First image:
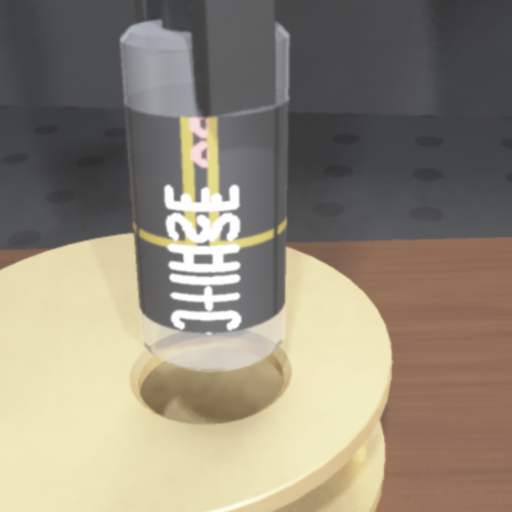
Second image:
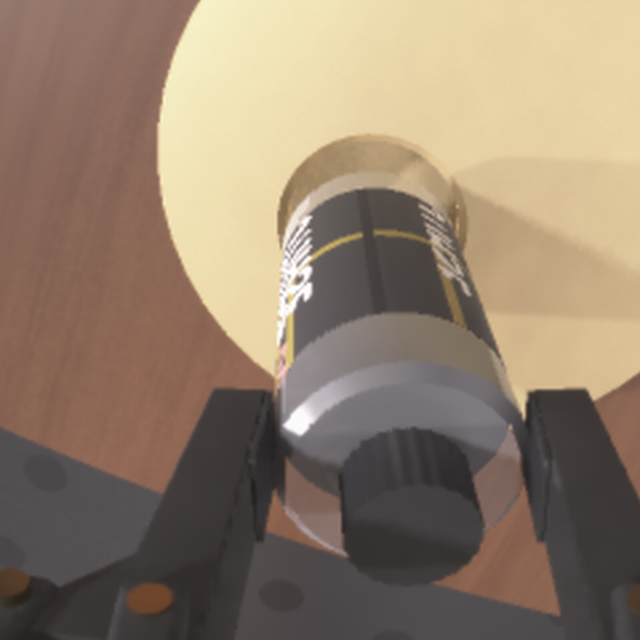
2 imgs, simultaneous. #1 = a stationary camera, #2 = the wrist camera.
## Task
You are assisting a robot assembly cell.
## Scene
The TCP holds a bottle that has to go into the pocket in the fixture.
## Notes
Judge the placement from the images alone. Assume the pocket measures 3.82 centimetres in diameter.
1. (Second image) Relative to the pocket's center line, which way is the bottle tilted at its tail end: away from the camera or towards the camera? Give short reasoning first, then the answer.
If it were straight, the bottle would be seen about 21° from end-on
It's seen about 25° from end-on
Its tail end leans 25 - 21 = 4° away from the camera, so its leading end points towards the camera
Final answer: away
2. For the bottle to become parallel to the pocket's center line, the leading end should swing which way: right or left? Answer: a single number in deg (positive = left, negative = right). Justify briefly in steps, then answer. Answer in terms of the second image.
Leading end at (369, 248)
50 mm back along its center line: (388, 379)
If it were straight, that would be at (359, 362)
The difference has a component of 31.4 px right
At about 6.27 px/mm, that's 31.4 / 6.27 = 5.0 mm
Its tail end leans asin(5.0 / 50) = 6° that way, so its leading end points left
Final answer: -6
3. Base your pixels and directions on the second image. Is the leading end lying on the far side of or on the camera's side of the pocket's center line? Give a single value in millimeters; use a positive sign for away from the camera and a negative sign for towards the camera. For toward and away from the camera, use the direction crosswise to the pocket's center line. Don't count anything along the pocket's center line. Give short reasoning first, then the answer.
The second image: leading end at (369, 248), pocket at (372, 227)
The first image: leading end at (213, 339), pocket at (210, 371)
Let g be the gap along the axis, d the offset away from the second image's camera, and s the offset to the right in the second image
s ≈ -0.3 mm
In the second image it looks 4.6 mm out along the axis: 0.34 g + 0.94 d = 4.6
In the first image it looks 8.0 mm out along the axis: 0.8 g + 0.11 d + 0.59 s = 8.0
Solving: g = 10.0 mm, d = 1.3 mm
Final answer: 1.3
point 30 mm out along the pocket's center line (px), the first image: (203, 271)
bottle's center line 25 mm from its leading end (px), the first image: (210, 247)
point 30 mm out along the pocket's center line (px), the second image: (367, 280)
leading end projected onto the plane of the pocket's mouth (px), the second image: (370, 232)
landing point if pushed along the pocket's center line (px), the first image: (215, 371)
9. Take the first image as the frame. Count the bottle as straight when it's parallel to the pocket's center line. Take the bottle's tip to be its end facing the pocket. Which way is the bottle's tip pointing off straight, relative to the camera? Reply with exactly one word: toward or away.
toward
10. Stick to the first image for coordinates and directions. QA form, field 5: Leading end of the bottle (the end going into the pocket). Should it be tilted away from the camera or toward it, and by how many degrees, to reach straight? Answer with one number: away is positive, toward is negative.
6°
